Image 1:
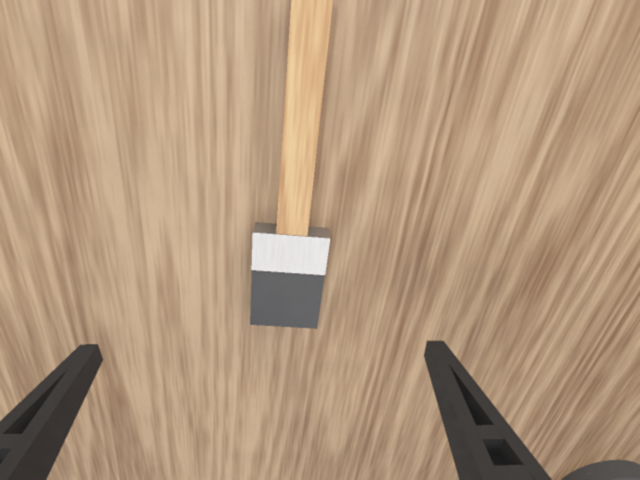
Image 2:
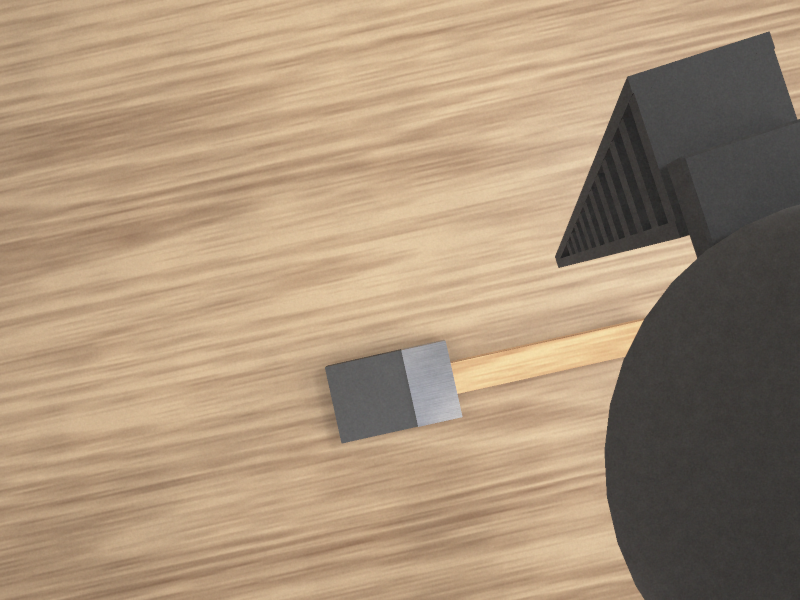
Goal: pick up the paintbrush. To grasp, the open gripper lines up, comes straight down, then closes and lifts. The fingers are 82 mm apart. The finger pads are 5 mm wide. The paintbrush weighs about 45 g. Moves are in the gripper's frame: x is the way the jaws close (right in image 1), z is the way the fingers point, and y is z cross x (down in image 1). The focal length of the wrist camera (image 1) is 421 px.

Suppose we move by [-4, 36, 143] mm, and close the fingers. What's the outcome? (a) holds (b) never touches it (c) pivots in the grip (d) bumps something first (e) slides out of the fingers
a

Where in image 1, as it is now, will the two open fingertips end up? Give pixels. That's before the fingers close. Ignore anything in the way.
[211, 214] and [350, 214]

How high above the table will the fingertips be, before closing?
2 mm
